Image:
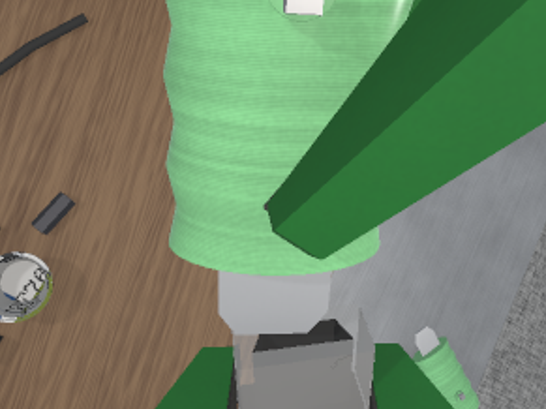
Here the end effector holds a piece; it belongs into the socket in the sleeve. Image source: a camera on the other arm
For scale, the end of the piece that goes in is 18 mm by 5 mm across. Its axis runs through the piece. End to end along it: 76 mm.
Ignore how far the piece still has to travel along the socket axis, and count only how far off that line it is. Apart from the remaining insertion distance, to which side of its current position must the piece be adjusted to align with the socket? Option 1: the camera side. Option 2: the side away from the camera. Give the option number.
2

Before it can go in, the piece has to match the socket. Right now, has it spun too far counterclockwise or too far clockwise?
clockwise

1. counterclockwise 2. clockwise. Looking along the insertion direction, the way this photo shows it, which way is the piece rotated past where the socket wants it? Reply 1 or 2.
2

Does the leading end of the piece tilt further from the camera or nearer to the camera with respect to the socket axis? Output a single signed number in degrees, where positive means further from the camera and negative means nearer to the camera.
-7

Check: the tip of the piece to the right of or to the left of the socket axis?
left

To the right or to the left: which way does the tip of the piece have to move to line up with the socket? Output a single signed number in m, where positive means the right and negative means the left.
0.0053

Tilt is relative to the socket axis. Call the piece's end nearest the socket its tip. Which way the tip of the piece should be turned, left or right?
It should be turned to the right.

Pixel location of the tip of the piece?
[271, 327]

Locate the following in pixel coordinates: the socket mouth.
[301, 334]

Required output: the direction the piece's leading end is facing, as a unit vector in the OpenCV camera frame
[-0.06, 0.92, 0.39]

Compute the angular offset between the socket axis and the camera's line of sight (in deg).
42

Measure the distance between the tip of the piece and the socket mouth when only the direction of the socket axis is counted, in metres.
0.0053

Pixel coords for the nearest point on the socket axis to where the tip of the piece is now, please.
[301, 313]

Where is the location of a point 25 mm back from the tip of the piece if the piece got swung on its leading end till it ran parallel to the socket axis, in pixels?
[267, 207]

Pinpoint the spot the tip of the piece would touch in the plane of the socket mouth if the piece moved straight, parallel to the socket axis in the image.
[272, 348]
